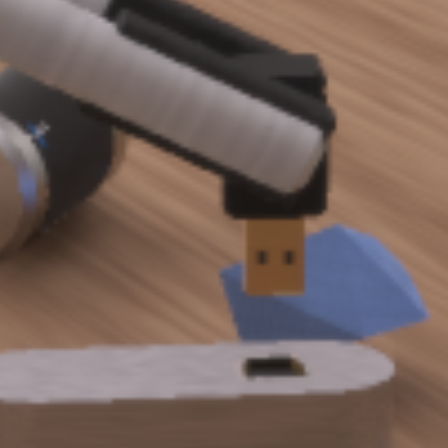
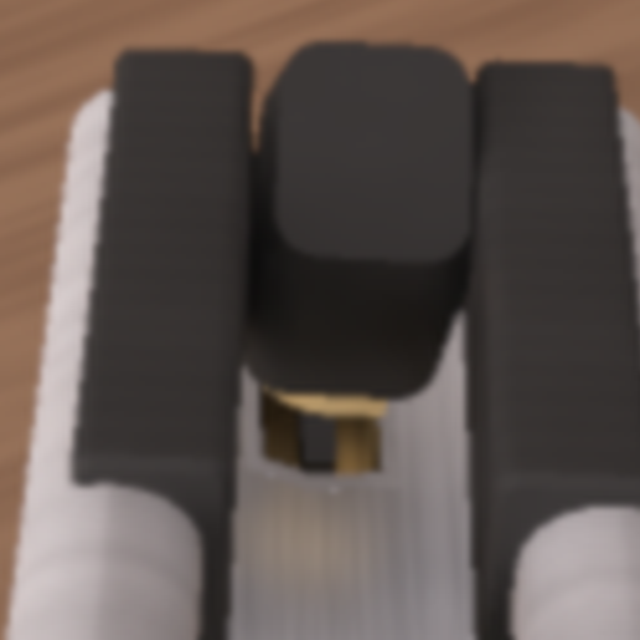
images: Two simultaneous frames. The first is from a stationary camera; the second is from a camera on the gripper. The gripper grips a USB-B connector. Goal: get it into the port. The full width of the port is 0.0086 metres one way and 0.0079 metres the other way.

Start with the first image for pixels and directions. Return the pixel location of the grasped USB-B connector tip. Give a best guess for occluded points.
(273, 286)
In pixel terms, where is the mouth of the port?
(272, 367)
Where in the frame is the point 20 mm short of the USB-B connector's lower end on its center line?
(274, 150)
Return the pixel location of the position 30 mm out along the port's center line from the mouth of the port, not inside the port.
(276, 161)
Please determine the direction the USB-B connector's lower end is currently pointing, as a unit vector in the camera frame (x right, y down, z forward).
[0.06, 0.91, 0.41]
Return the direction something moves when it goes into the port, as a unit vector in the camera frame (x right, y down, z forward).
[0.04, 0.93, 0.37]
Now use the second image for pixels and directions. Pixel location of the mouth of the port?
(319, 413)
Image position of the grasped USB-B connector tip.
(324, 352)
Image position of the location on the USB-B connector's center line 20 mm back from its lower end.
(353, 235)
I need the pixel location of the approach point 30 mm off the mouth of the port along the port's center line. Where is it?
(335, 243)
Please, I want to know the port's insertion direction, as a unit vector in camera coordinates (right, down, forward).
[0.04, 0.38, 0.93]
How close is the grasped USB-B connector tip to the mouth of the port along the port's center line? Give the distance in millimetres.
12.0 mm
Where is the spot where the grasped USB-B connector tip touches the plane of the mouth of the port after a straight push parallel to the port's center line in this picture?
(319, 414)
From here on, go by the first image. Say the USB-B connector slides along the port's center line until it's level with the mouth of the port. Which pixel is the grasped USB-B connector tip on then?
(272, 367)
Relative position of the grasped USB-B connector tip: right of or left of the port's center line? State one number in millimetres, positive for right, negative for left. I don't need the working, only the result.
-0.1
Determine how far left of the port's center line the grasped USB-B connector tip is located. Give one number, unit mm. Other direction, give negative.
0.1
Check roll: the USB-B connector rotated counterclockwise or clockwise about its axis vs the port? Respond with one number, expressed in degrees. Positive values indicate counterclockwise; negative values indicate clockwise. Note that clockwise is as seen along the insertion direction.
-4
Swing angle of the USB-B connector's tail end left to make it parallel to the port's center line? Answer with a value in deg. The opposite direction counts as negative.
-1
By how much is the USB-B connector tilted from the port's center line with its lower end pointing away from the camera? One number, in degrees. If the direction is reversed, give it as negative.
3
